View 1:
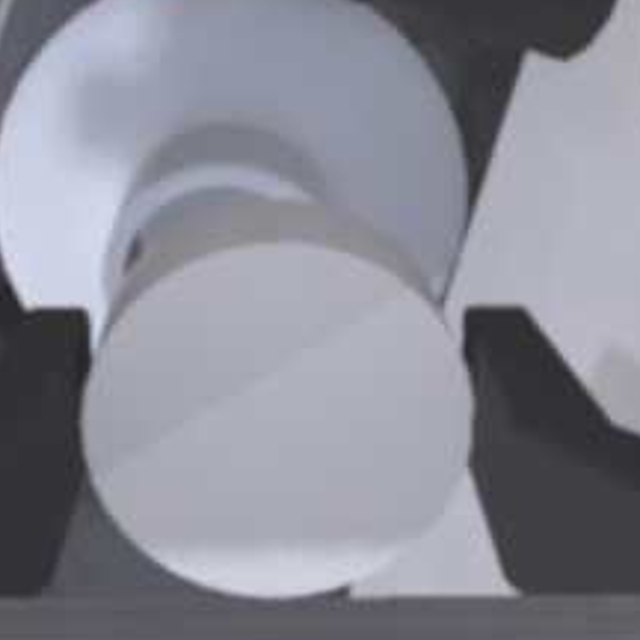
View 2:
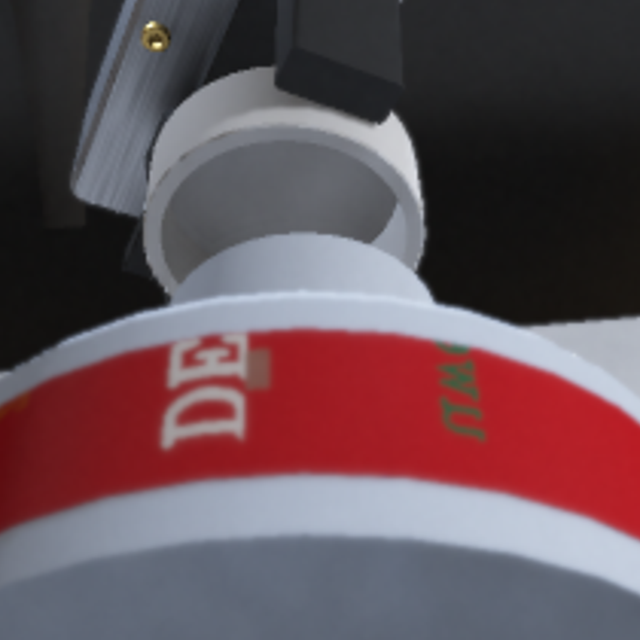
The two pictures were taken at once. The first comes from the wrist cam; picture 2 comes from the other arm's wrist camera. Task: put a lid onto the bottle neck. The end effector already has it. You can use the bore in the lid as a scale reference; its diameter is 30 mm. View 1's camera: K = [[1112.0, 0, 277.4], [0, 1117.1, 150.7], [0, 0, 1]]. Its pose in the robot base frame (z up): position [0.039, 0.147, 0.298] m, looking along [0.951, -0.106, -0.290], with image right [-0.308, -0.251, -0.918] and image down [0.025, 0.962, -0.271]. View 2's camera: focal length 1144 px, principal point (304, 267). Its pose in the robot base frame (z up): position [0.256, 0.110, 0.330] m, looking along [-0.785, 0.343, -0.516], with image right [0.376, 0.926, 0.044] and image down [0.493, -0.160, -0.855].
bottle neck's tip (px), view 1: (223, 283)
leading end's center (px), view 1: (274, 364)
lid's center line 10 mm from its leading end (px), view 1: (278, 414)
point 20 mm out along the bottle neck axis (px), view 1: (217, 360)
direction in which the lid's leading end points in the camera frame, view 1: [-0.03, -0.26, 0.96]
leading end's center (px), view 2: (283, 241)
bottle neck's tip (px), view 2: (301, 333)
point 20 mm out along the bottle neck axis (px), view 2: (300, 212)
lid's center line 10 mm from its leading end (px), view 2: (283, 191)
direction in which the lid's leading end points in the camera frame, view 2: [0.02, 0.66, -0.75]
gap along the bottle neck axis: 20.7 mm
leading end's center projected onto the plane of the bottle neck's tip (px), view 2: (283, 367)
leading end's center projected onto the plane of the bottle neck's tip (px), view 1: (272, 284)
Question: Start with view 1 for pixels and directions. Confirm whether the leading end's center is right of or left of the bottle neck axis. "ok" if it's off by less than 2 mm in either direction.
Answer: right
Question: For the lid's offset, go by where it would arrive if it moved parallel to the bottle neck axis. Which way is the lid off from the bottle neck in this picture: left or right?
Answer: right
